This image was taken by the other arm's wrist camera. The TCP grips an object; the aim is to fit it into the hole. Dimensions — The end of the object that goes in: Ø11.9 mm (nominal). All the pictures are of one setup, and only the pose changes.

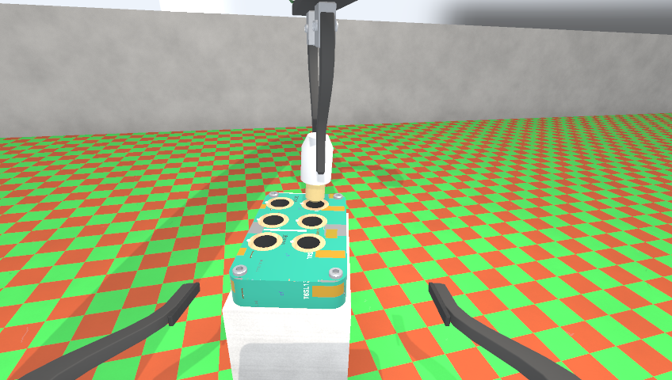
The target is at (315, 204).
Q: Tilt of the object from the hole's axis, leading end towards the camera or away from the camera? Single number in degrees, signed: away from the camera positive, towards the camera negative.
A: 2

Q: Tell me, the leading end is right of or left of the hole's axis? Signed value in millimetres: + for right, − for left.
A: -0.2
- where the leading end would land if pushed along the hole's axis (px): (314, 213)
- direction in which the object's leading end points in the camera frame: [-0.08, 0.89, 0.46]

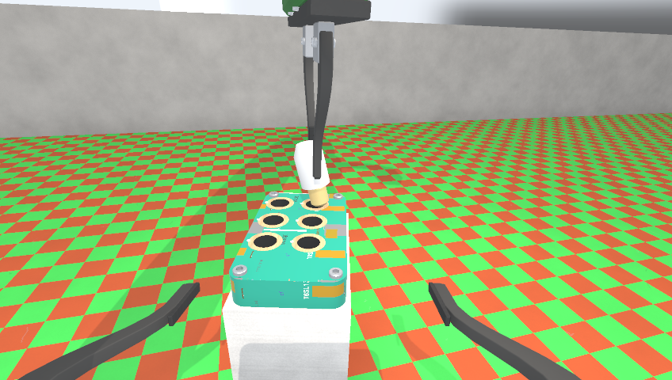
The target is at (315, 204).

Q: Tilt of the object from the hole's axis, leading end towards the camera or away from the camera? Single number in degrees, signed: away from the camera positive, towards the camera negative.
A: -4

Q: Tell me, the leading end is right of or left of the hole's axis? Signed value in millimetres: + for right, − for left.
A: 3.7
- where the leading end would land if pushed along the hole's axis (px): (320, 208)
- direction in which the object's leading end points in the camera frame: [0.20, 0.91, 0.37]

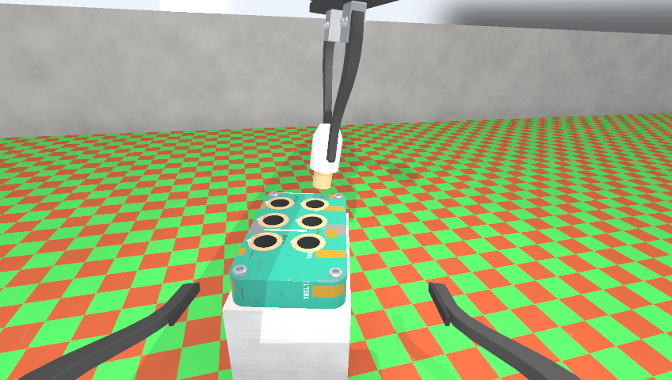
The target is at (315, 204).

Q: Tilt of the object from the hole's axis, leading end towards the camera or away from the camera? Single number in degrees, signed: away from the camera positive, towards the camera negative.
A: -1

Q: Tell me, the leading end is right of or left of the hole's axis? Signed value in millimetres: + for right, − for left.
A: 4.1
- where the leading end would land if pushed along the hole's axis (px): (321, 204)
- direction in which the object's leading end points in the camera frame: [-0.14, 0.91, 0.39]

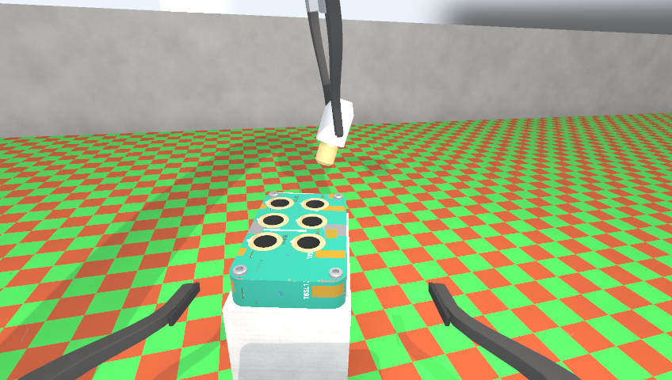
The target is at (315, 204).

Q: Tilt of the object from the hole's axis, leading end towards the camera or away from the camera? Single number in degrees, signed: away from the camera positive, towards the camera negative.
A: -10

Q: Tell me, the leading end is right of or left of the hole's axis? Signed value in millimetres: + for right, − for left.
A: 5.4
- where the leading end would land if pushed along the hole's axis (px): (323, 204)
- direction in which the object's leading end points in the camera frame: [-0.30, 0.93, 0.22]

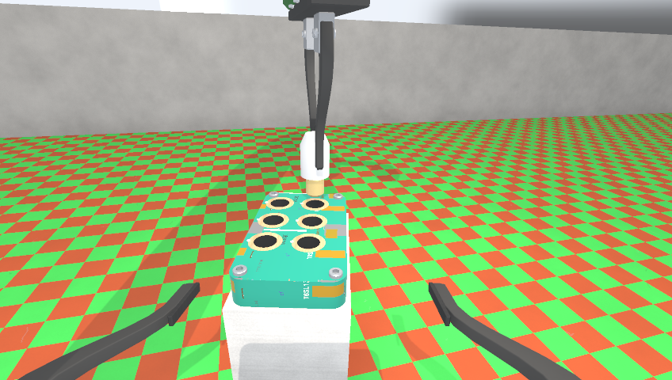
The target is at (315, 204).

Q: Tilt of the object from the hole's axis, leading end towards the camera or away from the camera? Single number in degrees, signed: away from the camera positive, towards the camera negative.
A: 0

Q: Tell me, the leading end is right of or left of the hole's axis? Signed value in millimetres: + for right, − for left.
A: 0.0
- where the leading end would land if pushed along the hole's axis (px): (315, 204)
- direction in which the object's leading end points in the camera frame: [-0.03, 0.91, 0.42]

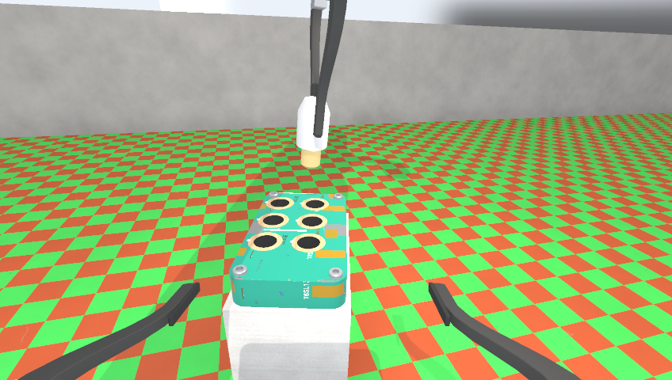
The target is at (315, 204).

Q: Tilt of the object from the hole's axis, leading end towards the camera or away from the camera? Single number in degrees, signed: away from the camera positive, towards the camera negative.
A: 6

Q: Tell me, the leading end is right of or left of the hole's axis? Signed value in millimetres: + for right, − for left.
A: -3.0
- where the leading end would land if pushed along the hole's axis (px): (310, 208)
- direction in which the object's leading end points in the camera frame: [-0.11, 0.86, 0.50]

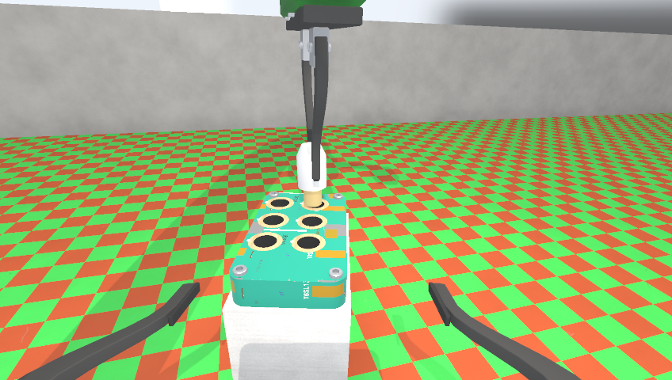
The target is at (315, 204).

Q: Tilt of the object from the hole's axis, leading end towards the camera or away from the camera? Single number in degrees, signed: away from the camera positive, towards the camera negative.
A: -1

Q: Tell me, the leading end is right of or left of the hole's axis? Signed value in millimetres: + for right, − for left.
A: -1.4
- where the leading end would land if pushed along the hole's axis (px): (313, 206)
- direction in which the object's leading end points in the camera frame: [0.00, 0.91, 0.41]

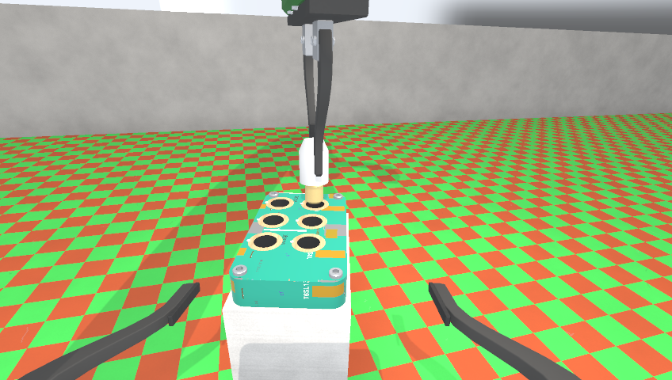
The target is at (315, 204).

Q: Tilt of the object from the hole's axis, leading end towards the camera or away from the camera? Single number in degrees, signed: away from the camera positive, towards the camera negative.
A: -4

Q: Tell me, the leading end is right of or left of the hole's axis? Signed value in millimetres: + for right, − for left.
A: -0.4
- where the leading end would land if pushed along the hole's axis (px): (314, 207)
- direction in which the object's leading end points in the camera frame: [-0.01, 0.94, 0.35]
